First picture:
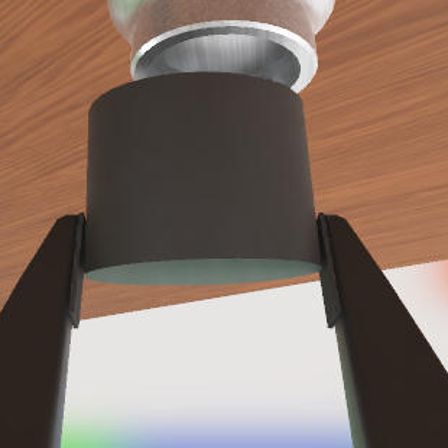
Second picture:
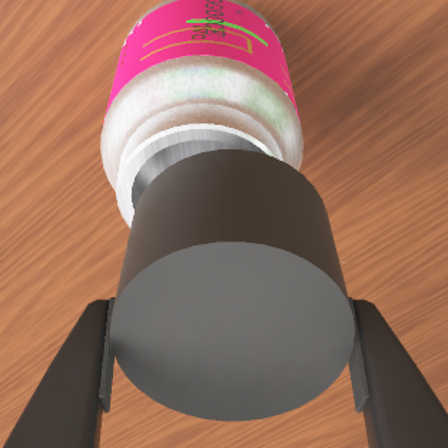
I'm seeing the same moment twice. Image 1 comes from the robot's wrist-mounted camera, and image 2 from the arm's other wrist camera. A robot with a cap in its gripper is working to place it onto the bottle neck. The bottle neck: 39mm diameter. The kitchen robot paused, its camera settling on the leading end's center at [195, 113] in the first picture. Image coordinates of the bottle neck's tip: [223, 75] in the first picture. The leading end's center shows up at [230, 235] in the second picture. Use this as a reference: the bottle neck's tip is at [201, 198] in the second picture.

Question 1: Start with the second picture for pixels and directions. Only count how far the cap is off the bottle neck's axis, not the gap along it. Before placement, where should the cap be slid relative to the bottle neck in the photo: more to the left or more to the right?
It should be slid more to the left.
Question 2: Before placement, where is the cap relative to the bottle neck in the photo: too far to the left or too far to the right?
It's too far to the right.
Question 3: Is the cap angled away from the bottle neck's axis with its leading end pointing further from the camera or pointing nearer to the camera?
further
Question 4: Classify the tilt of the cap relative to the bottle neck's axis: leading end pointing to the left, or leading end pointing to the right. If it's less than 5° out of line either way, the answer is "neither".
neither
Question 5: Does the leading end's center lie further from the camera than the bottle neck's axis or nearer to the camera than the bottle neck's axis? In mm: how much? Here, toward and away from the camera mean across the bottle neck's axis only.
further, 2.2 mm
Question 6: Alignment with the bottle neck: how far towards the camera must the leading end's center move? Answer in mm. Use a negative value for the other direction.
2.2
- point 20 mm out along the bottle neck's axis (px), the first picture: [227, 165]
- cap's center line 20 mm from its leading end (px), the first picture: [199, 214]
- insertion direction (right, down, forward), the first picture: [0.00, -0.88, 0.47]
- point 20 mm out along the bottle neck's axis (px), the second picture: [201, 261]
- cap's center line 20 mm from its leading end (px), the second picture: [230, 297]
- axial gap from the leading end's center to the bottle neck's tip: 9.9 mm
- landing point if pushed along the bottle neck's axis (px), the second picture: [228, 206]
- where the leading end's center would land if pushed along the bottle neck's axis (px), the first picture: [194, 70]
